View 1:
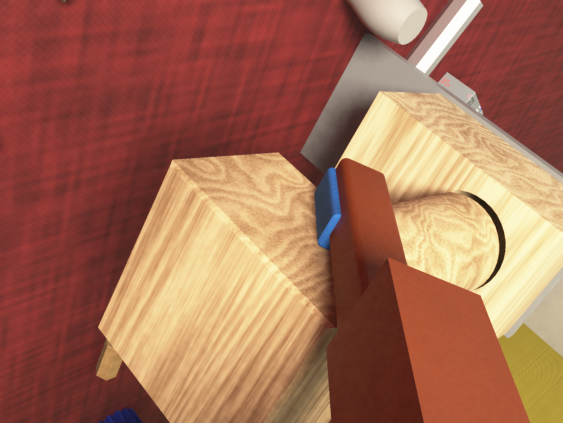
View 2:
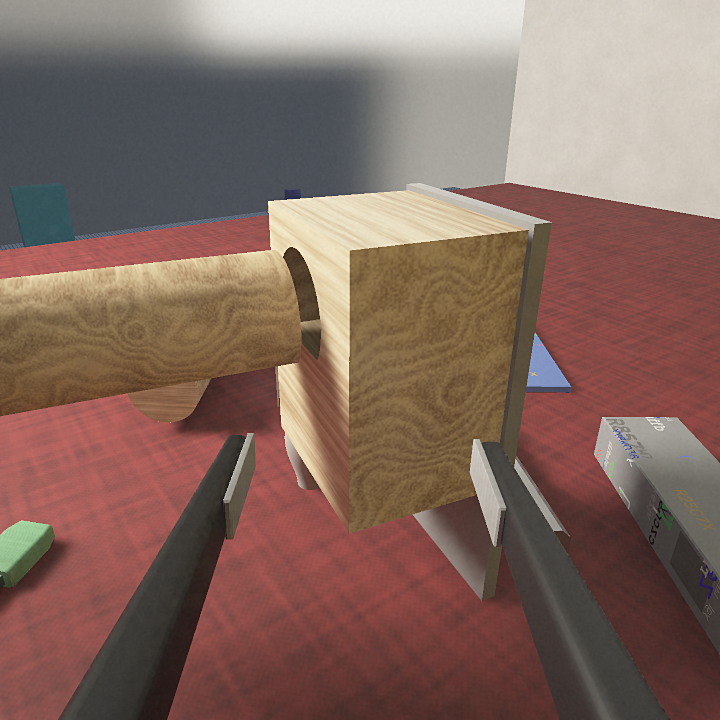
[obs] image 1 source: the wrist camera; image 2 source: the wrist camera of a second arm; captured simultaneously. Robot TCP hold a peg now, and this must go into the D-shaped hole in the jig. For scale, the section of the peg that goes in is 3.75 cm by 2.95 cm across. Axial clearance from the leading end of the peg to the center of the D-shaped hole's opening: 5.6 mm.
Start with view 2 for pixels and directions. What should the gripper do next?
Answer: It's lined up and straight, so guide it straight in.
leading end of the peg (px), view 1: [448, 243]
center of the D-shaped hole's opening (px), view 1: [455, 241]
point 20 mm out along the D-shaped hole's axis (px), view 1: [430, 249]
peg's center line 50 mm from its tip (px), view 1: [377, 267]
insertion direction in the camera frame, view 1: [0.63, -0.11, 0.77]
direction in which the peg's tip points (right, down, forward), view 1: [0.63, -0.11, 0.77]
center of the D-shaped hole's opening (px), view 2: [298, 309]
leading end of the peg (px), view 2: [281, 311]
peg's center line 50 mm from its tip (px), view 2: [108, 336]
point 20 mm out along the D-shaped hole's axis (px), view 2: [235, 318]
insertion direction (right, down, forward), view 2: [0.91, -0.18, 0.36]
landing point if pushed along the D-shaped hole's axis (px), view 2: [298, 308]
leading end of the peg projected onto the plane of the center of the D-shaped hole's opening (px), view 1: [455, 241]
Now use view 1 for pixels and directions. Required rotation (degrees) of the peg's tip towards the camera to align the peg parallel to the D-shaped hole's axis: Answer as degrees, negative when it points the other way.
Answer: 0
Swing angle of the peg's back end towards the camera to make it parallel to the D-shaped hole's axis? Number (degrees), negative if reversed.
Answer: 0
